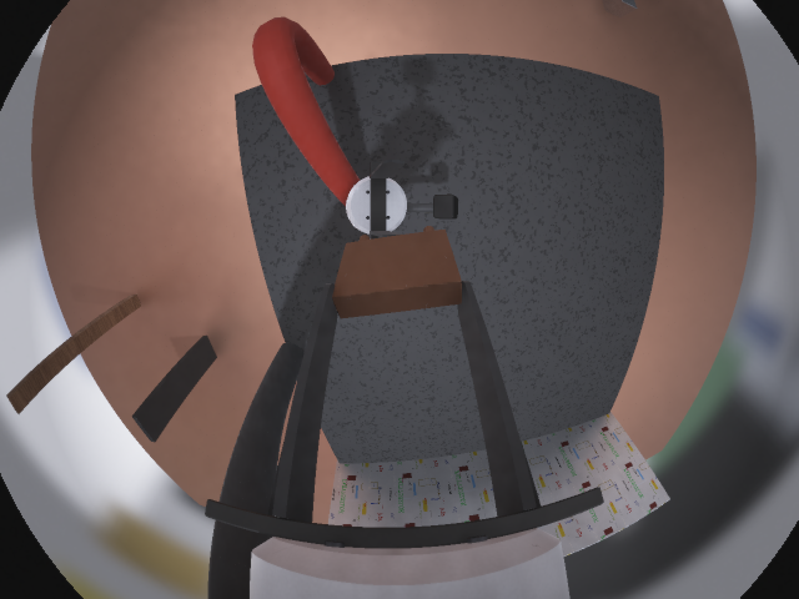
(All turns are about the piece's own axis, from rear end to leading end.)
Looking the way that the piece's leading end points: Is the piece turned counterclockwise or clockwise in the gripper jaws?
counterclockwise
